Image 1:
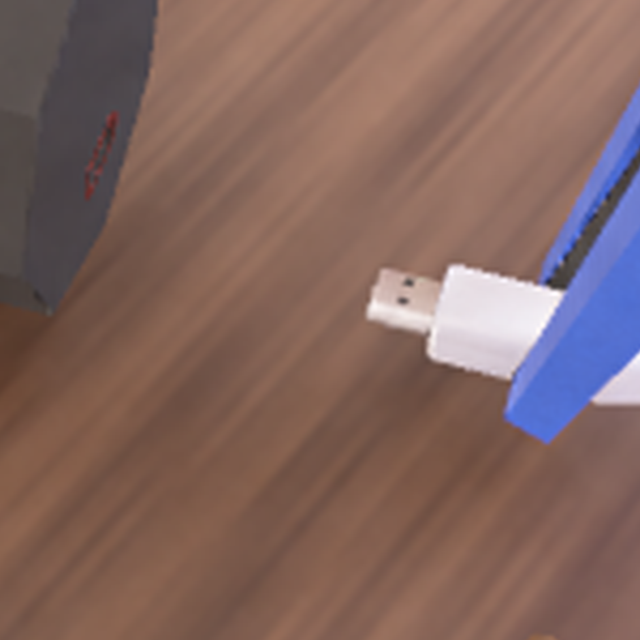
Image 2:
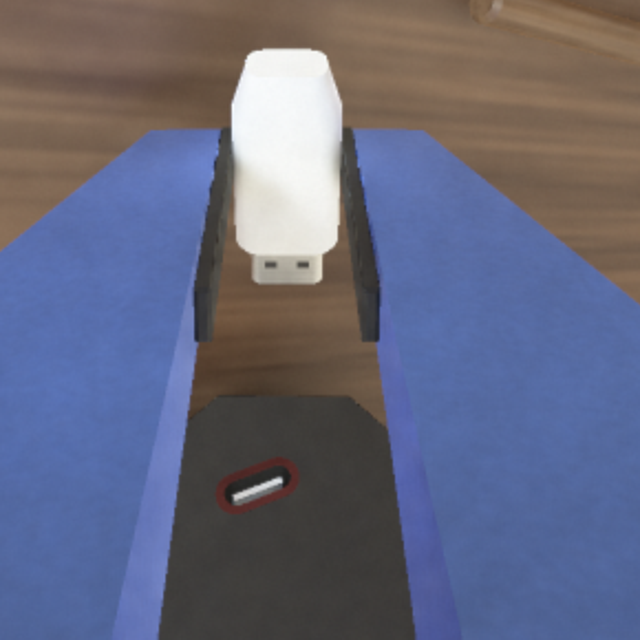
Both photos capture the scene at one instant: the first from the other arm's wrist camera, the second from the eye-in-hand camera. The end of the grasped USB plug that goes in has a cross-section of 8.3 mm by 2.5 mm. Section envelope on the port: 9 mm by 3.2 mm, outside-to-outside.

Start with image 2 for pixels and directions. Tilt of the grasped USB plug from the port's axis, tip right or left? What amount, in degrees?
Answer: 0.0 degrees

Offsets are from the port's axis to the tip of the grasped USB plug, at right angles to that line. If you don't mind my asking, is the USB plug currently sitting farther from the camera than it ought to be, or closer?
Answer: farther

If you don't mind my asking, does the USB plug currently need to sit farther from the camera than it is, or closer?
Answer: closer

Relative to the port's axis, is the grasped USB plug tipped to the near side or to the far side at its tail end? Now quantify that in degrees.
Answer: Near side, 0.2 degrees

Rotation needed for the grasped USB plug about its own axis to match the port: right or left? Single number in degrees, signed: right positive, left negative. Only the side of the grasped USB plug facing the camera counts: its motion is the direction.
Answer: 21.9

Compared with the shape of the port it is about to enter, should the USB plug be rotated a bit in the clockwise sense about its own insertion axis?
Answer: No

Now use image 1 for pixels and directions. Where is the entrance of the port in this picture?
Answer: (100, 154)

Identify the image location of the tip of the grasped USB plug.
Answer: (373, 293)

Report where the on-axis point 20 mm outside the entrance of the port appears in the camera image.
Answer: (278, 199)

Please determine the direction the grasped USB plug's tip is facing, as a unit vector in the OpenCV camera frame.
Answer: [-0.95, -0.21, 0.23]

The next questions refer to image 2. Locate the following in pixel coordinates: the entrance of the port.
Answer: (257, 485)

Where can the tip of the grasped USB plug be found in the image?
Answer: (286, 276)

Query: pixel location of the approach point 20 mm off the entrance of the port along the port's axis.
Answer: (255, 387)

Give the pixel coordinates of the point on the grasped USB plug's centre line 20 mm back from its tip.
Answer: (286, 147)

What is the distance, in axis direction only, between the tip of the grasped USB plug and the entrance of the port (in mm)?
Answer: 32 mm

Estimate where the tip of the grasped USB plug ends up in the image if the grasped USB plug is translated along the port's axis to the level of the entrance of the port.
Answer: (287, 441)

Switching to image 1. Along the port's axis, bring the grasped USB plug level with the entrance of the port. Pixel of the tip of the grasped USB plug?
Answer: (84, 219)
